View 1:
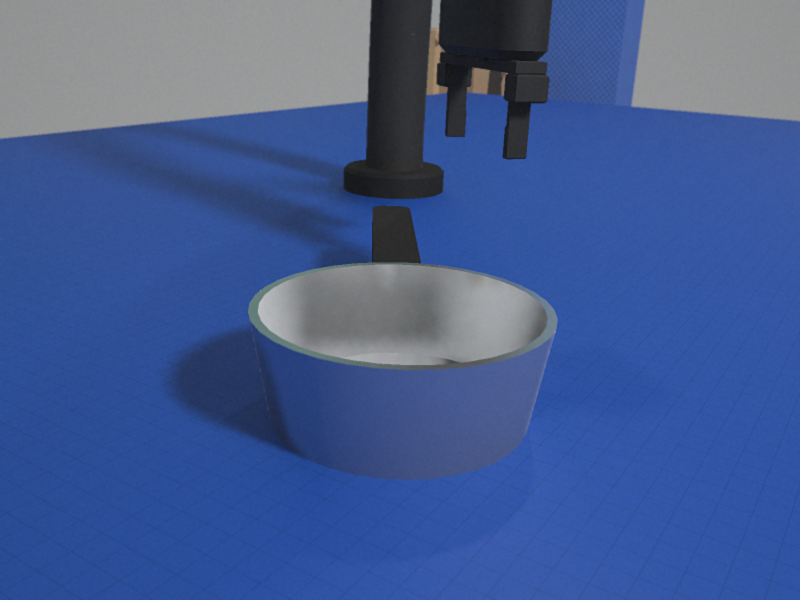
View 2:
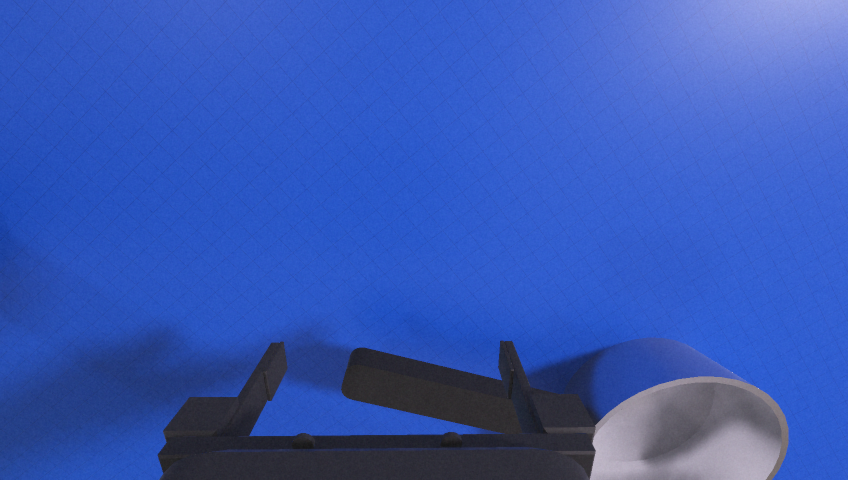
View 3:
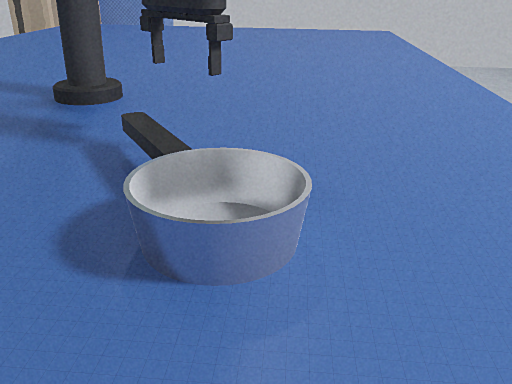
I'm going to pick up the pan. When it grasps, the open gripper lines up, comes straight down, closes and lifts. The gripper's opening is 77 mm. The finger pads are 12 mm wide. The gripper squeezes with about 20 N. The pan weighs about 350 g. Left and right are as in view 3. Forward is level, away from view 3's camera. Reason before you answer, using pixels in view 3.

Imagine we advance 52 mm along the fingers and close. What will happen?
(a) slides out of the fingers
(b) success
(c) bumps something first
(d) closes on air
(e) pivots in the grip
Open fingertips: (164, 115) and (214, 132)
Their height above the table: 25 mm
Way in: clear.
Between the pads: nothing. They close 29 mm to the side of it.
Answer: d
